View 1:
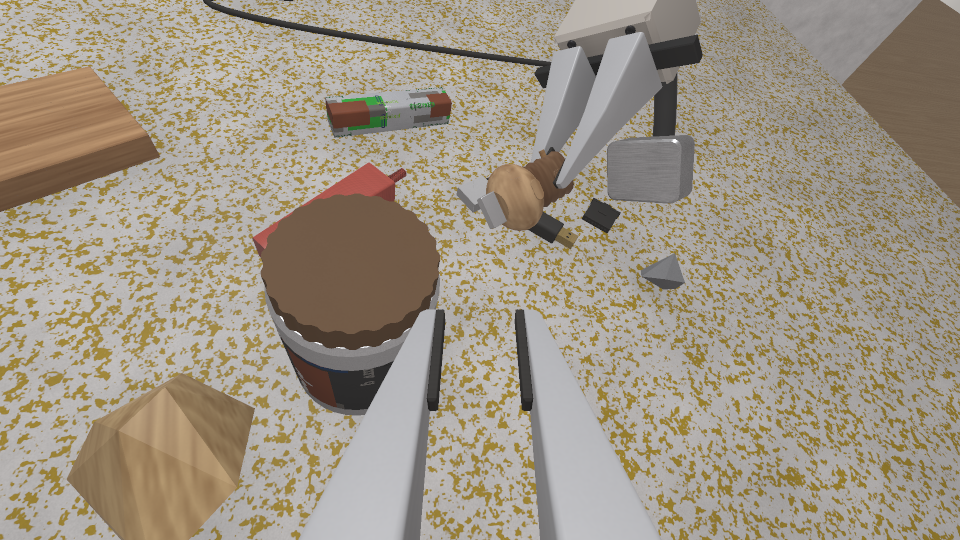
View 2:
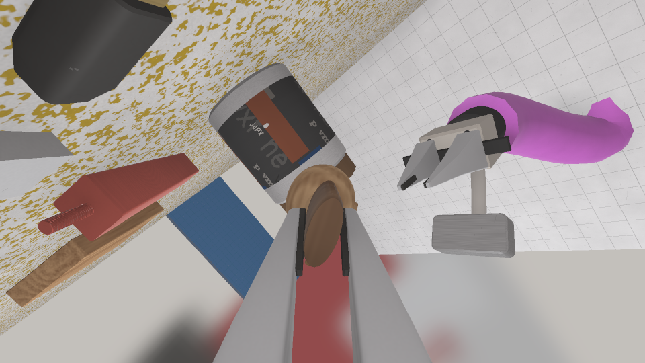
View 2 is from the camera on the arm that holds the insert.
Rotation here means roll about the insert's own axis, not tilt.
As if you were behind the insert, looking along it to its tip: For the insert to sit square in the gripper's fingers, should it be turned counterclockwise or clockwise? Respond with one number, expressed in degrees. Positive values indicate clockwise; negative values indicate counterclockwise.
-18

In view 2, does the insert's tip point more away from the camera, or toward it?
away

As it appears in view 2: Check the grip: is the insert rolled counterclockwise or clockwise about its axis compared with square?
clockwise
